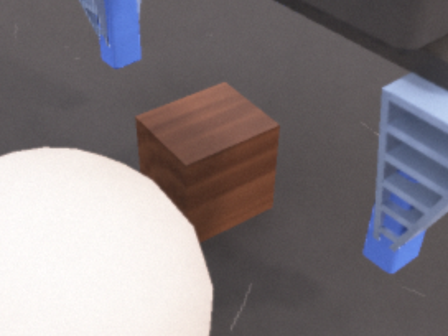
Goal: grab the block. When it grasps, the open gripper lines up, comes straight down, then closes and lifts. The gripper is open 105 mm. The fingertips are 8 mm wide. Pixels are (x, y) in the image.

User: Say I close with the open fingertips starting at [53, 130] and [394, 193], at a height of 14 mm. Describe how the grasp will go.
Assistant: It's held firmly, and lifts cleanly.
